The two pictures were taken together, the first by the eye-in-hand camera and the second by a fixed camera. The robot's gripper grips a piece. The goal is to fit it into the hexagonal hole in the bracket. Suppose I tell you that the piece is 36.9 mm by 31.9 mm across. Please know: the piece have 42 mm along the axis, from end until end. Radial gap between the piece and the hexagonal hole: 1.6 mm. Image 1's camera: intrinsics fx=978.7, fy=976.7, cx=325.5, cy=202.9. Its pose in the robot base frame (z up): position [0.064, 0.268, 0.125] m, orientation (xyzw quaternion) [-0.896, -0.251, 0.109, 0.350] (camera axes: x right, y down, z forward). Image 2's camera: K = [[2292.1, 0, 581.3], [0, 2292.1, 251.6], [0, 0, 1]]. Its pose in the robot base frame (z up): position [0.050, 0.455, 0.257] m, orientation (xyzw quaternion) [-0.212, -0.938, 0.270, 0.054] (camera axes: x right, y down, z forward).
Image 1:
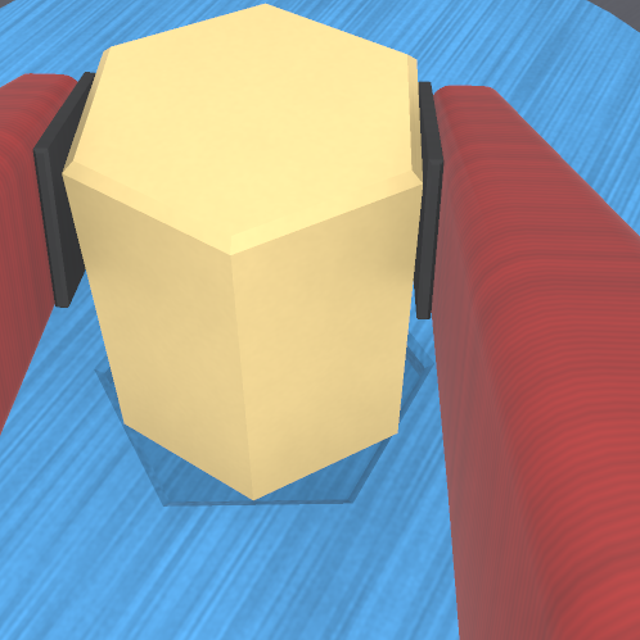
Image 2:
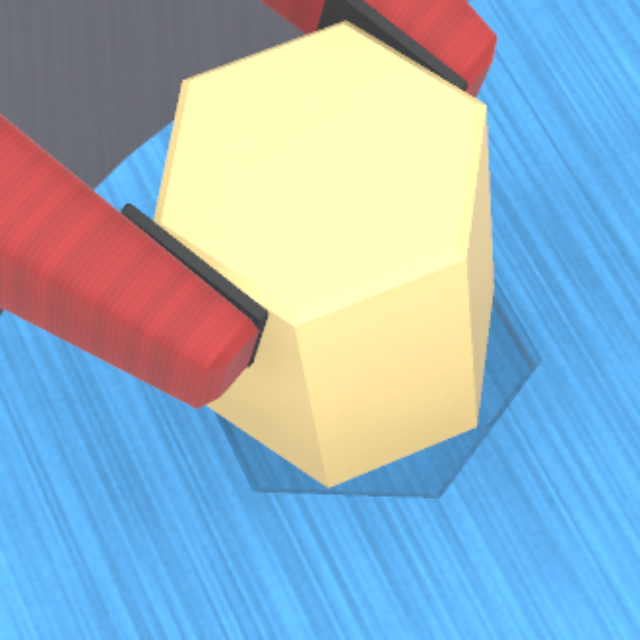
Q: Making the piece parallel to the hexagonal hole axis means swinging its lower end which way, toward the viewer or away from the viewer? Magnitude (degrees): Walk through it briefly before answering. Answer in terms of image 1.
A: If it were straight, the piece would be seen about 34° from end-on
It's seen about 36° from end-on
Its rear end leans 36 - 34 = 2° away from the viewer, so its lower end points toward the viewer
Answer: 2° away
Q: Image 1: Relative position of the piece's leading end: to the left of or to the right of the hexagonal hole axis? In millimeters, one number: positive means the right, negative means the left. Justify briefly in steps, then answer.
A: Lower end at (267, 369), hexagonal hole at (264, 366)
Gap along the axis ≈ 1.0 mm
Pushed straight in, it lands at (267, 373)
Its miss has a component of 2.8 px to the right
Scale that way ≈ 8.02 px/mm
Offset = 2.8 / 8.02 = 0.3 mm
Answer: 0.3
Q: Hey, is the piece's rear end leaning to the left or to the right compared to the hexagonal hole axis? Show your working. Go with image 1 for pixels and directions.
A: Lower end at (267, 369)
30 mm back along its center line: (256, 194)
If it were straight, that would be at (248, 204)
The difference has a component of 9.2 px to the right
At about 9.82 px/mm, that's 9.2 / 9.82 = 0.9 mm
Its rear end leans asin(0.9 / 30) = 2° that way, so its lower end points to the left
Answer: right
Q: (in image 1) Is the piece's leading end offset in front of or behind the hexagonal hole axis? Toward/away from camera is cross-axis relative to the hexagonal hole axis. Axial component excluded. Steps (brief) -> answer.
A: Image 1: lower end at (267, 369), hexagonal hole at (264, 366)
Image 2: lower end at (351, 348), hexagonal hole at (362, 353)
Let g be the gap along the axis, d the offset away from image 1's camera, and s the offset to the right in image 1
s ≈ 0.4 mm
In image 1 it looks -0.4 mm out along the axis: 0.56 g + 0.83 d = -0.4
In image 2 it looks 0.8 mm out along the axis: 0.5 g - 0.52 d - 0.69 s = 0.8
Solving: g = 1.0 mm, d = -1.1 mm
Answer: in front
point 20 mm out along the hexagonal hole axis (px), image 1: (251, 265)
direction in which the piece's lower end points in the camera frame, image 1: [0.00, 0.72, 0.70]
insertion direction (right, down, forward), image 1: [0.02, 0.68, 0.73]
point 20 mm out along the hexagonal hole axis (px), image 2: (345, 264)
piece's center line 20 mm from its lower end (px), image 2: (337, 266)
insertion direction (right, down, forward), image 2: [0.01, 0.53, 0.85]
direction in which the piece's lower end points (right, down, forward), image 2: [-0.01, 0.49, 0.87]
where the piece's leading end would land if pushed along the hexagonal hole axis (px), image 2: (352, 352)
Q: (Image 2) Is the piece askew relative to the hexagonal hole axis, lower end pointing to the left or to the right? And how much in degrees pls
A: 1° left
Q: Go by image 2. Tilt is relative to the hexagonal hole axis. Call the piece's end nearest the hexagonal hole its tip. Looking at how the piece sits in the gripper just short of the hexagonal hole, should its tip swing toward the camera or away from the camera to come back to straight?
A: Its tip should swing 3° toward the camera.
